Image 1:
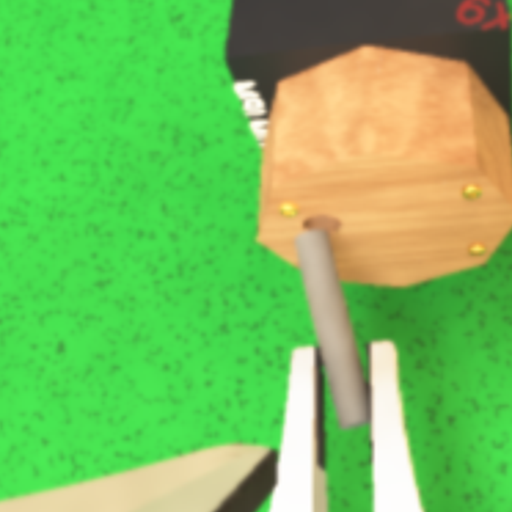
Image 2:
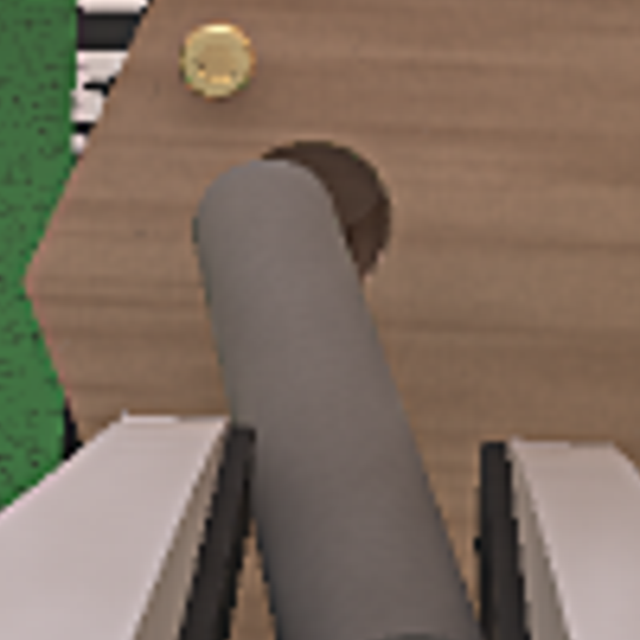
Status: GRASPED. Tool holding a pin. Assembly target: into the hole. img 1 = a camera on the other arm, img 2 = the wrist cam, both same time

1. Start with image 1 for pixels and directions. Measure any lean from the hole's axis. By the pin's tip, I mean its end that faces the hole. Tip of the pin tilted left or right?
Left
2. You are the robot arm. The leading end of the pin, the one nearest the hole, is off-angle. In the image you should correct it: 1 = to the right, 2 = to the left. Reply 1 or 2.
1
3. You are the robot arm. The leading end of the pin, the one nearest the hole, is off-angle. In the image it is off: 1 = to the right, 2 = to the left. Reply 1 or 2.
2
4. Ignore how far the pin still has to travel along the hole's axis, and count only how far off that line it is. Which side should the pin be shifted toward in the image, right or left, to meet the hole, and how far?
Right, 2.9 mm
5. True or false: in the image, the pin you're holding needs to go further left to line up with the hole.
False
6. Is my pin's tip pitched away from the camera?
No.
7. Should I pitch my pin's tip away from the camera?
Yes.
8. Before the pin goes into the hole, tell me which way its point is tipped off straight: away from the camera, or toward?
Toward
